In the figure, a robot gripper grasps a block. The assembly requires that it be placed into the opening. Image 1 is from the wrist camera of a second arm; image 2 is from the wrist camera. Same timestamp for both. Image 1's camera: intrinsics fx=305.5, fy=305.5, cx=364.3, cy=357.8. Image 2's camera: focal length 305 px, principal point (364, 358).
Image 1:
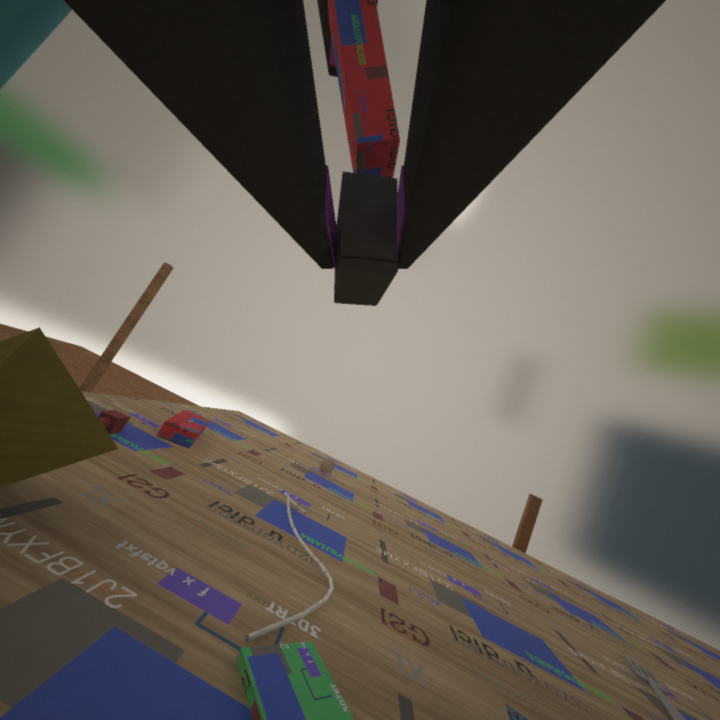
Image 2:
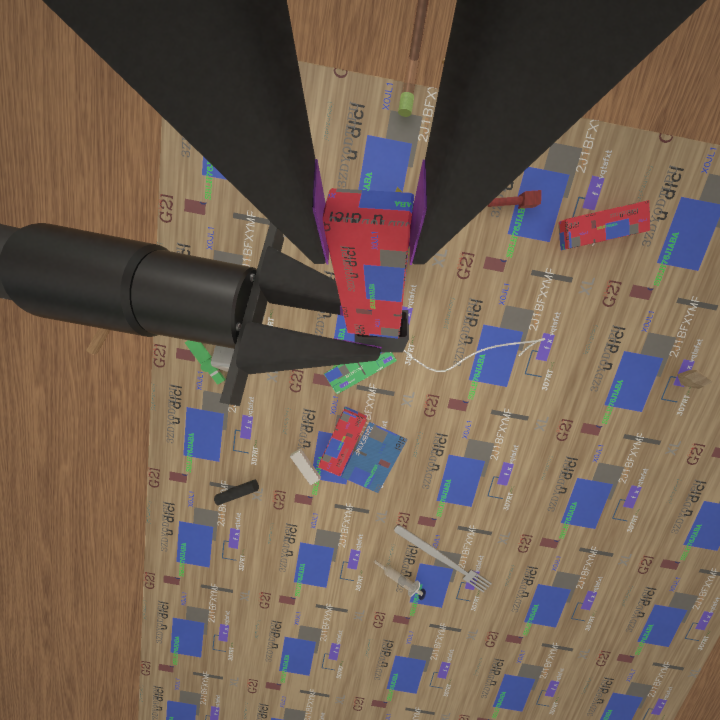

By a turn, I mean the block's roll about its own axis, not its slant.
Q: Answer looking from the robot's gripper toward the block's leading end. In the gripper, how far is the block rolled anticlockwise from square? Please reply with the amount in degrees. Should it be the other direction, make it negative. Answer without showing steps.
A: -8

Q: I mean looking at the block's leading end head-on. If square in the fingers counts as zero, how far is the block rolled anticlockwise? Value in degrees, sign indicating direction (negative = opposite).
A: 8
